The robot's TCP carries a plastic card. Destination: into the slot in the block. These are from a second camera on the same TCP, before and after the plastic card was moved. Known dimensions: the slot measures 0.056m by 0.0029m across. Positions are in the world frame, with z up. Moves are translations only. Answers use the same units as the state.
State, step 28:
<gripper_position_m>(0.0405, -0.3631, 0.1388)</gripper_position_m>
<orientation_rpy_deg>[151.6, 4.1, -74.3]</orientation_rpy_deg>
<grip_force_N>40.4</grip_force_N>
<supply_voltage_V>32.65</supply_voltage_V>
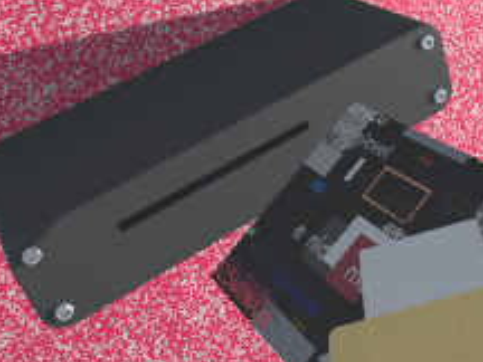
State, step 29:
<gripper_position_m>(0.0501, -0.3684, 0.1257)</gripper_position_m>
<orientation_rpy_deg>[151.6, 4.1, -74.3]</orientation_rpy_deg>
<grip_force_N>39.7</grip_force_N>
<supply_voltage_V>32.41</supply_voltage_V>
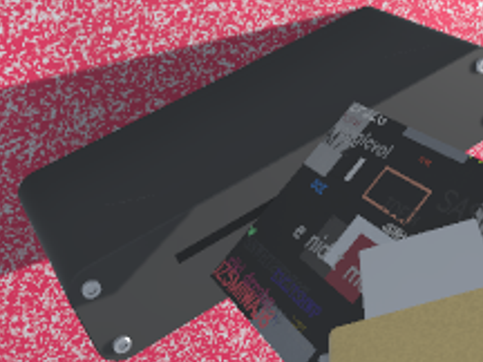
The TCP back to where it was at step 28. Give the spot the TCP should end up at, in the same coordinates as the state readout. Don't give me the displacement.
(0.0405, -0.3631, 0.1388)
